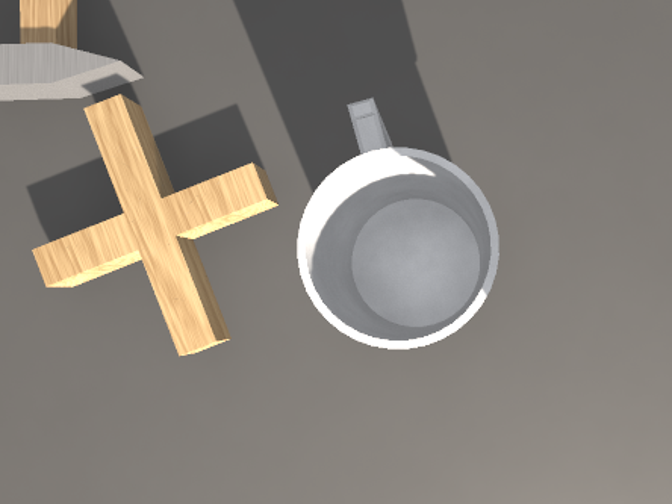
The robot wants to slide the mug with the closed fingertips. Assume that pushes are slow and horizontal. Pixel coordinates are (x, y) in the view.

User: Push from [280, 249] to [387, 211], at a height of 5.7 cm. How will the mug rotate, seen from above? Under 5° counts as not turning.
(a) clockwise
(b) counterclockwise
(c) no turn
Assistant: a
